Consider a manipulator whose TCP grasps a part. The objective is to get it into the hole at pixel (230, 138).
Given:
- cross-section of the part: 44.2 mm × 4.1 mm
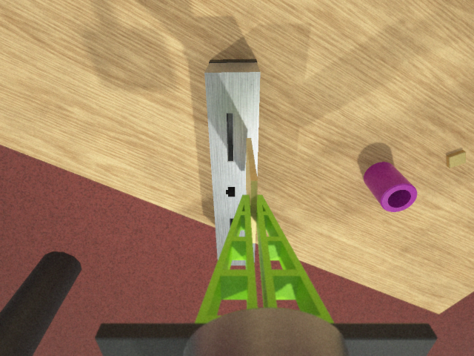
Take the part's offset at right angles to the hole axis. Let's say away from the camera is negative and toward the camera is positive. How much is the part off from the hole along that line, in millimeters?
-18 mm
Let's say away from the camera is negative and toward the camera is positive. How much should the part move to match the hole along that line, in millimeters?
+18 mm
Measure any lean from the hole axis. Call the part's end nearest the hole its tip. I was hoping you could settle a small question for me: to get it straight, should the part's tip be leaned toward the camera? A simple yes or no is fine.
Yes
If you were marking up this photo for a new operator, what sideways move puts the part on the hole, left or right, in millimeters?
Left, 16 mm
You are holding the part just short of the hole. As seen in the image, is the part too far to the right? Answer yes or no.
Yes
